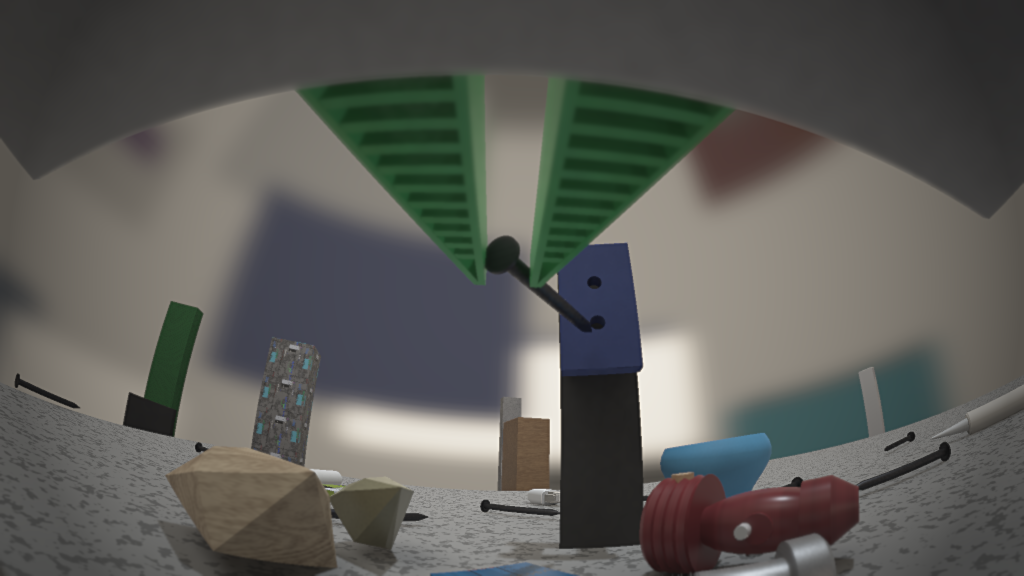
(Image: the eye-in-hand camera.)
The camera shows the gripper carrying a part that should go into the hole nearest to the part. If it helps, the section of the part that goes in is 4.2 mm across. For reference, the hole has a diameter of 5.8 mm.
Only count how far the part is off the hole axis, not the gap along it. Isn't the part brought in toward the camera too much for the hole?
Yes

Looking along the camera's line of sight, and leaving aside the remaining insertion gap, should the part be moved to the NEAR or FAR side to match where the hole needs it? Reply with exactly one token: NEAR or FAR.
FAR

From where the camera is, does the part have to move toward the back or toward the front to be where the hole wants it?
back

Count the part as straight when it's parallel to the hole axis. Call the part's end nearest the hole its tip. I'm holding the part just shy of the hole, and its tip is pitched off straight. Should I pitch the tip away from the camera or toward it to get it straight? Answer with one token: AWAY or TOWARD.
TOWARD

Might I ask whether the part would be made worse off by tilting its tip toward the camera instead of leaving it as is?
No

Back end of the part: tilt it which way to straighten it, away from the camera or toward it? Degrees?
Away from the camera, 6°

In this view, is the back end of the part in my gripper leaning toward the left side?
Yes

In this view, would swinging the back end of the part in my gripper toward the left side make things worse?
Yes

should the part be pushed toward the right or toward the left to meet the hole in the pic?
toward the right
